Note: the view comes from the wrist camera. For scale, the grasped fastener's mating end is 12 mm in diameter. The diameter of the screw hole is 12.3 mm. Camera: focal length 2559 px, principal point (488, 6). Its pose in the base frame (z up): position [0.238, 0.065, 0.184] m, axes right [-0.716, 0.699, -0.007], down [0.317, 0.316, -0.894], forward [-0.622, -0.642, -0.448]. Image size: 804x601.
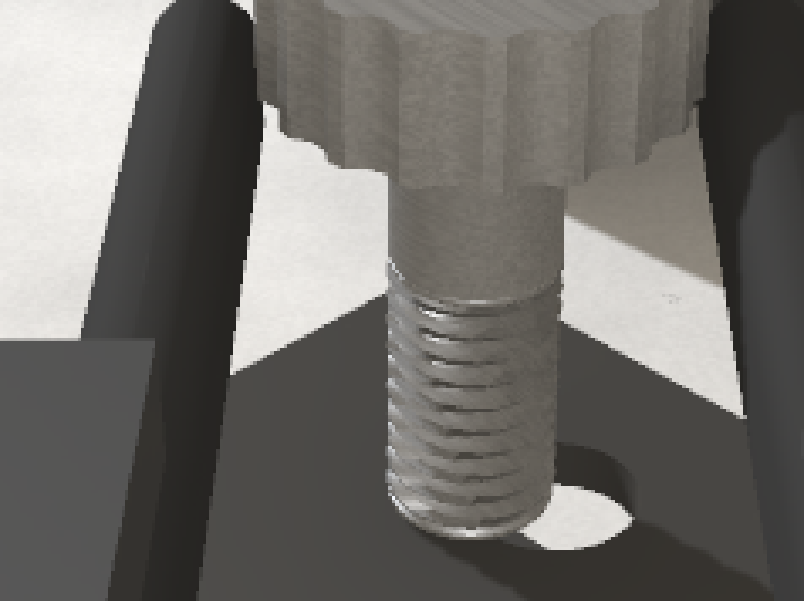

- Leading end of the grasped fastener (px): (470, 489)
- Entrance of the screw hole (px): (553, 495)
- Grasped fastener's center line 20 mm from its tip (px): (475, 251)
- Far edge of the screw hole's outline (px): (551, 442)
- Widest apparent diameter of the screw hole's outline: 174 px
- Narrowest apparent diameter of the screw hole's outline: 107 px
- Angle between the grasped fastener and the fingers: 89°
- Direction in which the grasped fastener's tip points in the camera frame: [-0.02, 0.88, 0.47]
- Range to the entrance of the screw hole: 18.3 cm
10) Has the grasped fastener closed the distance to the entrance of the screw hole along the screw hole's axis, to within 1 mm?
Yes
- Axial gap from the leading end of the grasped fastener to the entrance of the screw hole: 0.4 mm
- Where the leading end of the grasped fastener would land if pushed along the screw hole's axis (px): (470, 494)
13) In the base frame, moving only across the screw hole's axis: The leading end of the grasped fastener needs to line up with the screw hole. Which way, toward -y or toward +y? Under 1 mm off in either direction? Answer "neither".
+y
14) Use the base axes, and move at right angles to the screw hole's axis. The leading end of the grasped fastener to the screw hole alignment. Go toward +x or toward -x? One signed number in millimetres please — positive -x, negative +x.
4.0
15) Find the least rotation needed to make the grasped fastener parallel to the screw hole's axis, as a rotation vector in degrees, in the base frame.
[2, 0, 0]
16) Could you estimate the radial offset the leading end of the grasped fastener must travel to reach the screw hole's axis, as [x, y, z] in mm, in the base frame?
[-4.0, 4.2, 0.0]
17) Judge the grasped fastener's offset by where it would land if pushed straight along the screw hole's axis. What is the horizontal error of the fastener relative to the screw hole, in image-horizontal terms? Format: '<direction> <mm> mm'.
left 5.8 mm
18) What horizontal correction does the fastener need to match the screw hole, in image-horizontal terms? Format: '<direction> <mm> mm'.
right 5.8 mm
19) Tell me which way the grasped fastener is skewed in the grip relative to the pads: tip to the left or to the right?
Left
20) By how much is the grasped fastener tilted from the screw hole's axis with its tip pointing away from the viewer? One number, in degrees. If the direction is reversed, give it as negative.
1
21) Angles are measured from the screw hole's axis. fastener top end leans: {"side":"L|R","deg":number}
{"side":"R","deg":2}
